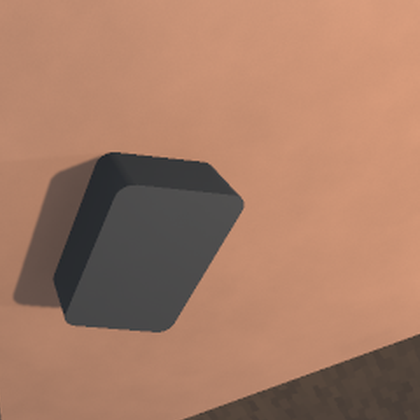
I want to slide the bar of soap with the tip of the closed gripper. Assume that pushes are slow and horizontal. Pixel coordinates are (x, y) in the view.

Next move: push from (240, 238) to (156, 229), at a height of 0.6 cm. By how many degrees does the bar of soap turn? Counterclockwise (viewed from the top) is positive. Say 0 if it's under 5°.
8
